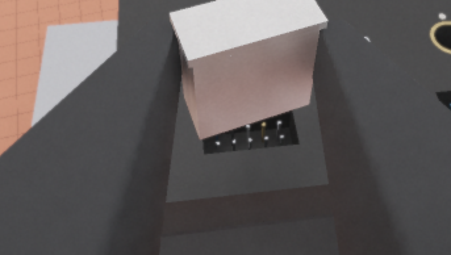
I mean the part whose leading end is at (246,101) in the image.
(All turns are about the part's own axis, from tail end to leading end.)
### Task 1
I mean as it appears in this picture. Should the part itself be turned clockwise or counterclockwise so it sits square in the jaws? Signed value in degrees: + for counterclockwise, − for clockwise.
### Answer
-21
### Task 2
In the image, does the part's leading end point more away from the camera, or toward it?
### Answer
Away
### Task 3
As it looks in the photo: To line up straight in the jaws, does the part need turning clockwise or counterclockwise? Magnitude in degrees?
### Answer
21° clockwise
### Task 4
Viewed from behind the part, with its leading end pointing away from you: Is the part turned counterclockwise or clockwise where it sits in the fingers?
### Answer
Counterclockwise
